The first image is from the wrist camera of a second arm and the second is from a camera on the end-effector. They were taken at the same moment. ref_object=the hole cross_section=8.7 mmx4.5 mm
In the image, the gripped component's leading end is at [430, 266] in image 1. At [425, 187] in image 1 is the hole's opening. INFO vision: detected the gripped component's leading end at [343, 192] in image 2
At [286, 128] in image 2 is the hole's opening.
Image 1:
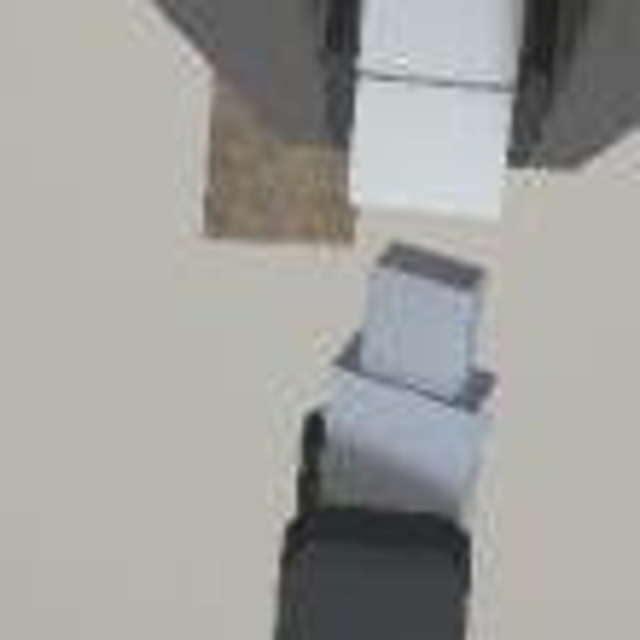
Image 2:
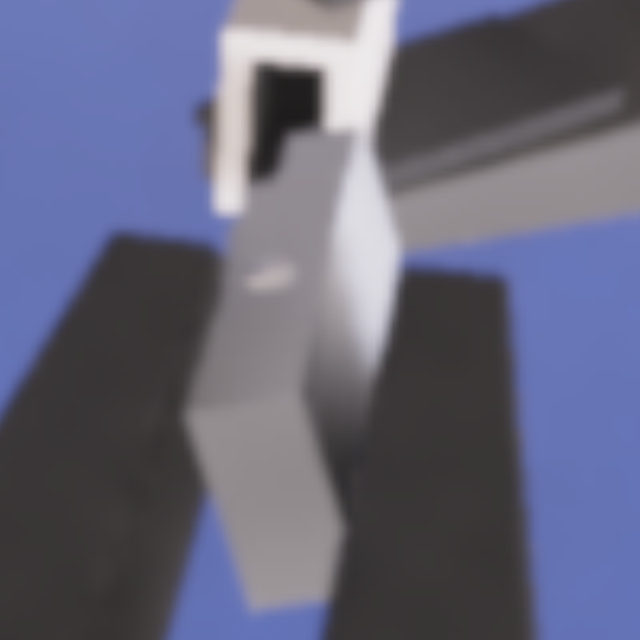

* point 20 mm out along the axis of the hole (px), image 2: [234, 317]
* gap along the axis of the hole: 4.7 mm
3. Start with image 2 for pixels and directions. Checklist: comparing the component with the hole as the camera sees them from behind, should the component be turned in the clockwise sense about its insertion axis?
Yes
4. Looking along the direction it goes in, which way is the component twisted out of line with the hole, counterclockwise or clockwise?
It's twisted 18° counterclockwise out of line.
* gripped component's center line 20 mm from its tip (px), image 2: [302, 380]
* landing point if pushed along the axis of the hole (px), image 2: [353, 151]
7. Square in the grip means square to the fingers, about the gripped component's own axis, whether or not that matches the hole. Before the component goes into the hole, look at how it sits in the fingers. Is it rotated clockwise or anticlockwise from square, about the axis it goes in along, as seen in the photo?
It's rotated anticlockwise from square.
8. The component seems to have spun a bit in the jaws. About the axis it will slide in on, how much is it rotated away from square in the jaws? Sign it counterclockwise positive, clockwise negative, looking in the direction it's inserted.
18°
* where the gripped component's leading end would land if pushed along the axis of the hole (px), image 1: [436, 213]
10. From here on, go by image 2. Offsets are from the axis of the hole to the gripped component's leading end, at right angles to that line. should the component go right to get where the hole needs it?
no
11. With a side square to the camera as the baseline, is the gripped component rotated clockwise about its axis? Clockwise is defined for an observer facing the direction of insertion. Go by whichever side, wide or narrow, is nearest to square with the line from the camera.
no
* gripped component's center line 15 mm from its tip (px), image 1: [407, 424]
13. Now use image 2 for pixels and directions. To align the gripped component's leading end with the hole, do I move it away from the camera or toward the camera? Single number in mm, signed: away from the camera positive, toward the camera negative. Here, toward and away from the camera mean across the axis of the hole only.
-0.3
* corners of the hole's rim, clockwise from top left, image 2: [249, 56], [331, 64], [323, 200], [243, 191]
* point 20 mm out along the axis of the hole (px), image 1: [404, 397]
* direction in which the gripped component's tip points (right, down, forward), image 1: [0.12, -0.91, -0.40]
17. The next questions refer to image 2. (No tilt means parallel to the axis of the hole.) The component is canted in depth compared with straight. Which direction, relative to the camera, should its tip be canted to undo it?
Toward the camera
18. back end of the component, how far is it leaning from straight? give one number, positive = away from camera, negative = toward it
-2°
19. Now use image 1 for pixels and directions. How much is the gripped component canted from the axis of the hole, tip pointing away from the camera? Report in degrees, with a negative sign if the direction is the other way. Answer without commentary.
1
